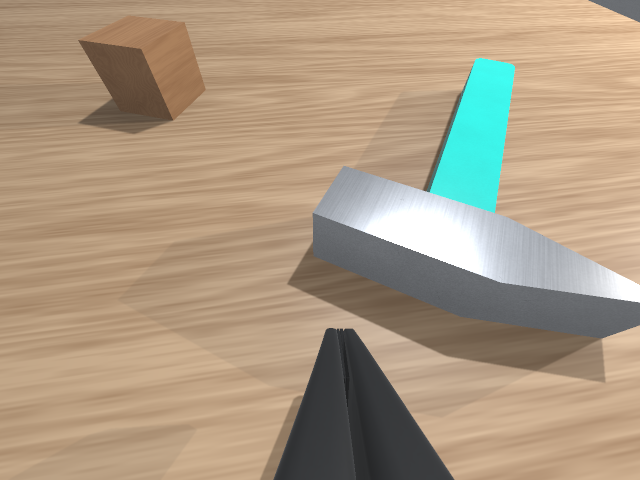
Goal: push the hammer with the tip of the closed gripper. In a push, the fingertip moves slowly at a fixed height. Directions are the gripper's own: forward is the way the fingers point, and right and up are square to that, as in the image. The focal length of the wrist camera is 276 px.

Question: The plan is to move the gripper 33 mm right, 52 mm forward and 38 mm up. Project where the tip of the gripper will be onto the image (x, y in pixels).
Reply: (406, 195)

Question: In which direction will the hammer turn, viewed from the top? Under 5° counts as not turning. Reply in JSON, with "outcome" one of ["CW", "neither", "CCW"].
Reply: {"outcome": "CW"}

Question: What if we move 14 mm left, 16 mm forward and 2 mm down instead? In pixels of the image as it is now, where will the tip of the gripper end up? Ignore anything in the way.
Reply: (297, 318)

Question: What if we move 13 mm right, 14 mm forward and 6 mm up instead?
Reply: (374, 303)
